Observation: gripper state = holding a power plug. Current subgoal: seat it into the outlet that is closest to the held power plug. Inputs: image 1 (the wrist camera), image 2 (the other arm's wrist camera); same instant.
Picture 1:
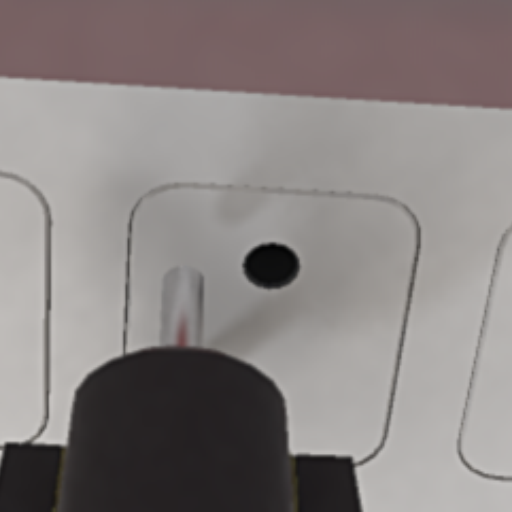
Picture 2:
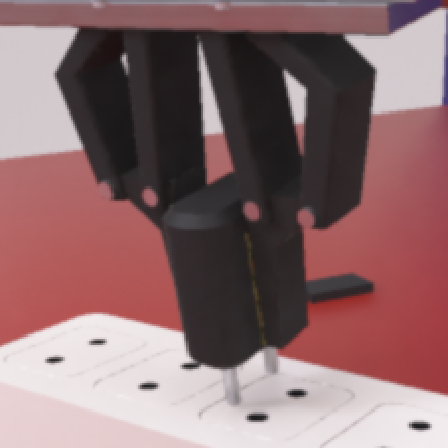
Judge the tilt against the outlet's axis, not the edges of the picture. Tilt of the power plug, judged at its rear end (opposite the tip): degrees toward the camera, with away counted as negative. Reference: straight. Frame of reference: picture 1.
-9°
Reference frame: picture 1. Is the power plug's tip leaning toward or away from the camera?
It's leaning toward the camera.
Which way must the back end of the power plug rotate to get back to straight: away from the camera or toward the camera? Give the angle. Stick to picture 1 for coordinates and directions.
Toward the camera, 9°
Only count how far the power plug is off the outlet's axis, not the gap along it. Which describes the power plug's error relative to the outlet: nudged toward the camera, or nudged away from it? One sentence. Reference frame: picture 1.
It's nudged toward the camera.
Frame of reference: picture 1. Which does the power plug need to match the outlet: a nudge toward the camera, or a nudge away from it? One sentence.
It needs a nudge away from the camera.
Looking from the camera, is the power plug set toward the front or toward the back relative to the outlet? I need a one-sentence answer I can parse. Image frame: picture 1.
It is set toward the front.
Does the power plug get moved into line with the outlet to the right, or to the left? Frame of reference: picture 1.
right
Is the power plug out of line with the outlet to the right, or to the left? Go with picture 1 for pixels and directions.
left
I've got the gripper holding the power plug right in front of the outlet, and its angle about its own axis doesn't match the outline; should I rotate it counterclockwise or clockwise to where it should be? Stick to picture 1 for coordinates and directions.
Rotate it 2° clockwise.
